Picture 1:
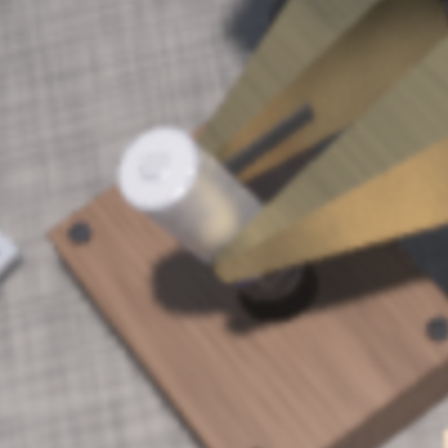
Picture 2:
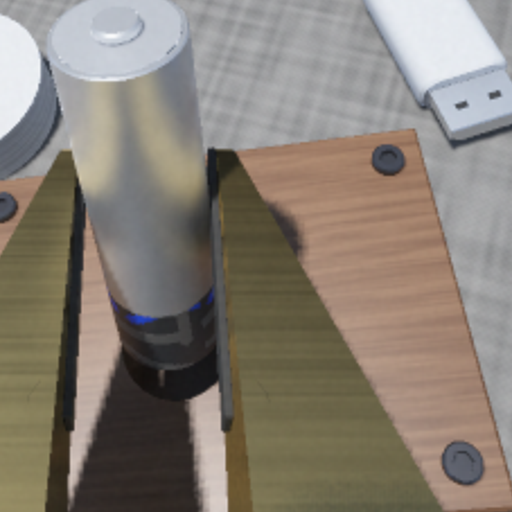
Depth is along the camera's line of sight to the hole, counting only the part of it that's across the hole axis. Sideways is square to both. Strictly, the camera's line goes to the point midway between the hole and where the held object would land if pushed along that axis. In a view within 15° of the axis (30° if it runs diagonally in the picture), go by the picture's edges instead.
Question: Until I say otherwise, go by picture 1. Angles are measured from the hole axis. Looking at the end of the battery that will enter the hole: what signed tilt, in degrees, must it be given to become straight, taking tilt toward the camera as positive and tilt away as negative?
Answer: 3°
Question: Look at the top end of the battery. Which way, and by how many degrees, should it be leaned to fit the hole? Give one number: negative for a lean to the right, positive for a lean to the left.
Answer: -16°
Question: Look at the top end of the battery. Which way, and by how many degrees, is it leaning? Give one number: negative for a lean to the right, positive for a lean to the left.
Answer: +16°
